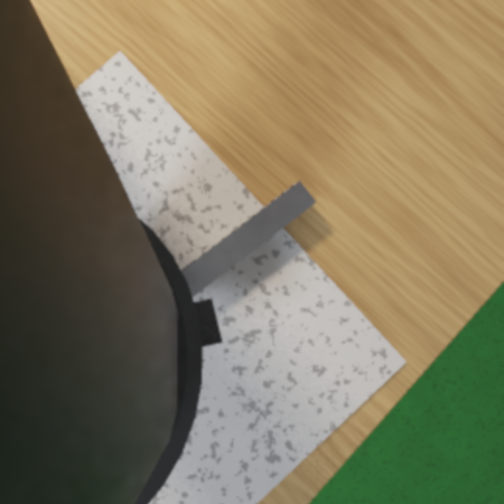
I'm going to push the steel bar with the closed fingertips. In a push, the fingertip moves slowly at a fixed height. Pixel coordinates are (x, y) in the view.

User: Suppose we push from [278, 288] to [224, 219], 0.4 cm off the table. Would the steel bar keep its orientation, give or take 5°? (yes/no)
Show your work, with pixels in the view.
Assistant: In the view, it goes mostly up.
The center of mass is at [228, 251].
The push's line passes right of the center of mass.
Pushing up, right of the center of mass, turns it counterclockwise.
Answer: no
